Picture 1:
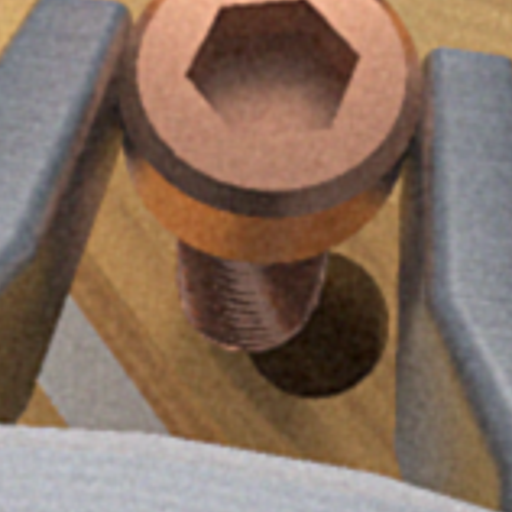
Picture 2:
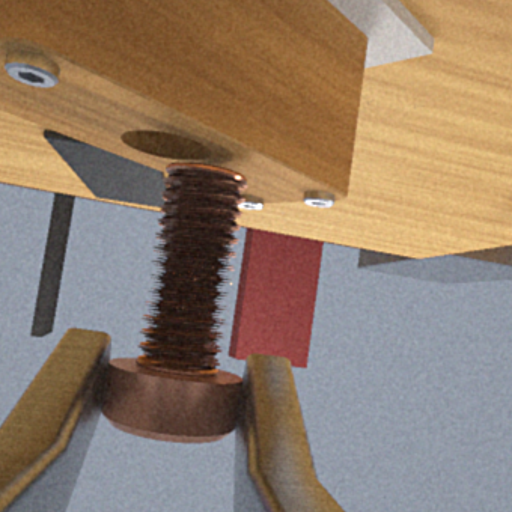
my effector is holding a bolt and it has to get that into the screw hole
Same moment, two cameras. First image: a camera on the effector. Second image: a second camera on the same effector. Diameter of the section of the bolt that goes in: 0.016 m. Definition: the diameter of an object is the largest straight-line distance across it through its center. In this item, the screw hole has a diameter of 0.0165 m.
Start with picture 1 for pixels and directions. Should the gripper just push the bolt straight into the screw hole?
Not yet. Tilt the bolt's tail end 2.6° toward the viewer, pivoting on its tip. Shift the bolt 8.1 mm to the right and 2.2 mm toward the viewer. Then slide it straight in.
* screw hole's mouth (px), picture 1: (316, 321)
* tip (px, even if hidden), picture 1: (248, 283)
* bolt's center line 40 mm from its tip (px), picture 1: (269, 110)
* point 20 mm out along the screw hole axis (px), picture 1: (331, 261)
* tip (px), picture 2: (207, 172)
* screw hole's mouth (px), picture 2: (166, 146)
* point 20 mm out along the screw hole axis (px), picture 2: (149, 254)
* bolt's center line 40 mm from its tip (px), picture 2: (174, 385)
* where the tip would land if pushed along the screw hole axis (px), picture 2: (209, 157)
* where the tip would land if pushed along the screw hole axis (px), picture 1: (248, 291)
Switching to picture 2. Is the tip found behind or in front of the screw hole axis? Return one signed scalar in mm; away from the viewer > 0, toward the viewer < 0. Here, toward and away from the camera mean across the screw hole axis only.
+1.9
